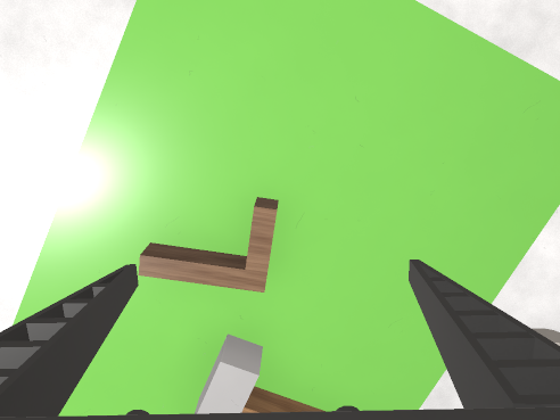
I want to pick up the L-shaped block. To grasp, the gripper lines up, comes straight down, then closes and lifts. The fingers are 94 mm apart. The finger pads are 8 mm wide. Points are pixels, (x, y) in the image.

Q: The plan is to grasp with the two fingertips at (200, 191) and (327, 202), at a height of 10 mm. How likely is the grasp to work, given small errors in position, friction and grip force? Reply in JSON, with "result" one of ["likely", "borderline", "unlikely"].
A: {"result": "borderline"}
